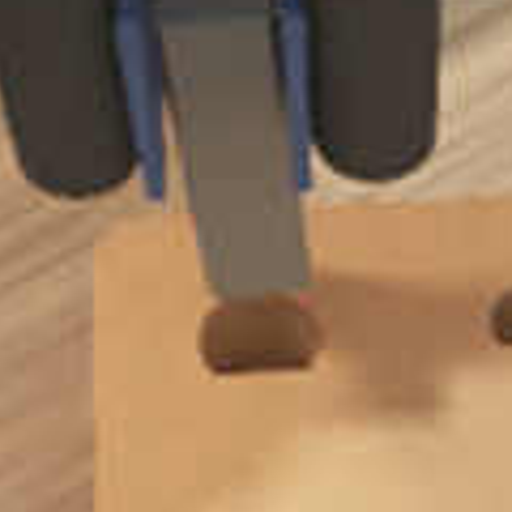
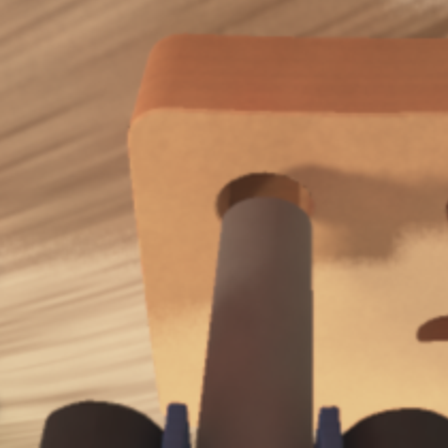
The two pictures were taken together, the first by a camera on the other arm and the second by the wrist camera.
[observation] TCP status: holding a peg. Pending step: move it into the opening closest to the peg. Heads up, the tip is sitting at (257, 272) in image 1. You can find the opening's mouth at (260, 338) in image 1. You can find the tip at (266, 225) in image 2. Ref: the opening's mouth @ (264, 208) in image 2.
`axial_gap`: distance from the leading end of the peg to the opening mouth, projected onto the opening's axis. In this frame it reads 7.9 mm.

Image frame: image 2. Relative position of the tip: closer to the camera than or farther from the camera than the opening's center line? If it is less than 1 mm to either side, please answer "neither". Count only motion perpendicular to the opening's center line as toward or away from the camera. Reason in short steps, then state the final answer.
Image 2: tip at (266, 225), opening at (264, 208)
Image 1: tip at (257, 272), opening at (260, 338)
Let g be the gap along the axis, d the offset away from image 2's camera, and s the offset to the right in image 2
s ≈ 0.4 mm
In image 2 it looks 2.4 mm out along the axis: 0.7 g + 0.72 d = 2.4
In image 1 it looks 7.6 mm out along the axis: 0.49 g - 0.87 d - 0.06 s = 7.6
Solving: g = 7.9 mm, d = -4.3 mm
Final answer: Closer
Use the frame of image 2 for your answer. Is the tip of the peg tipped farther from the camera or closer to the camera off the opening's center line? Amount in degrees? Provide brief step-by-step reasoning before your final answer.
If it were straight, the peg would be seen about 46° from end-on
It's seen about 46° from end-on
Its back end leans 46 - 46 = 0°
Final answer: 0°
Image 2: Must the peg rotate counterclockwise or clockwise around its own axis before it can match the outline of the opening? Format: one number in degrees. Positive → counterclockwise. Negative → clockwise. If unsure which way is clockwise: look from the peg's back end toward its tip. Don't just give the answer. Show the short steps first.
Across its tip, its midline runs from (226, 223) to (306, 226)
Matched to the opening, that would run from (226, 223) to (306, 226)
So it's rolled about 0°
Final answer: 0
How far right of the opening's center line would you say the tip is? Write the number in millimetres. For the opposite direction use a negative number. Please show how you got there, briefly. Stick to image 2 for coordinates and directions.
Tip at (266, 225), opening at (264, 208)
Gap along the axis ≈ 7.9 mm
Pushed straight in, it lands at (267, 187)
Its miss has a component of 2.7 px right
Scale that way ≈ 6.89 px/mm
Offset = 2.7 / 6.89 = 0.4 mm
Final answer: 0.4
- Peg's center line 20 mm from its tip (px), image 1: (241, 175)
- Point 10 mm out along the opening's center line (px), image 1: (254, 295)
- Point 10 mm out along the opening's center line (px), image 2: (262, 257)
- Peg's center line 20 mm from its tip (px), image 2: (260, 341)
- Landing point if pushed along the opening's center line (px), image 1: (261, 306)
